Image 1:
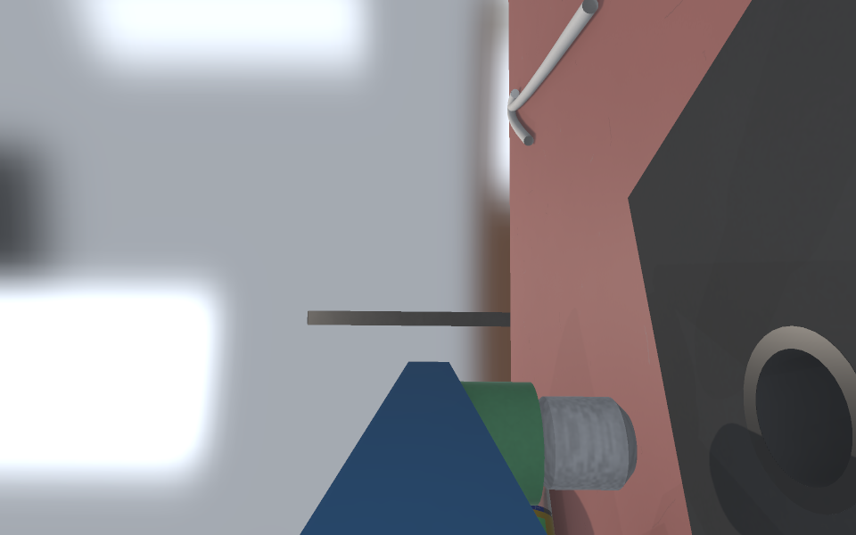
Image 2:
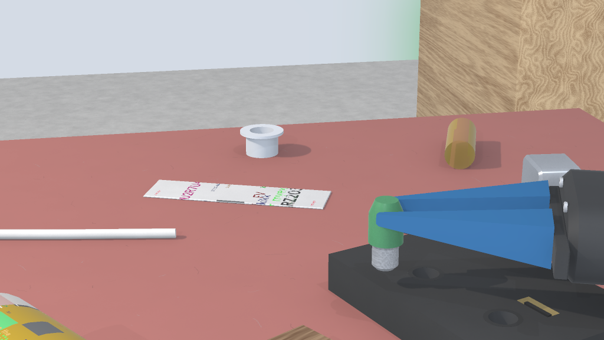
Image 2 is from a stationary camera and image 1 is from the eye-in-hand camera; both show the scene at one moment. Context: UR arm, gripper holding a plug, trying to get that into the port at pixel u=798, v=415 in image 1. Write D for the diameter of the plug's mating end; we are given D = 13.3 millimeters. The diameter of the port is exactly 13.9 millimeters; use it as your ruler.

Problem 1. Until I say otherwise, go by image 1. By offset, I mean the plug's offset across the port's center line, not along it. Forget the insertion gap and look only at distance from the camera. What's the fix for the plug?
Move it toward the camera.
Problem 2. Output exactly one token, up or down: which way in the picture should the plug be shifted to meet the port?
up
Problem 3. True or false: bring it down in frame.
False
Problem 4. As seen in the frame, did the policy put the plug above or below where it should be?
Below
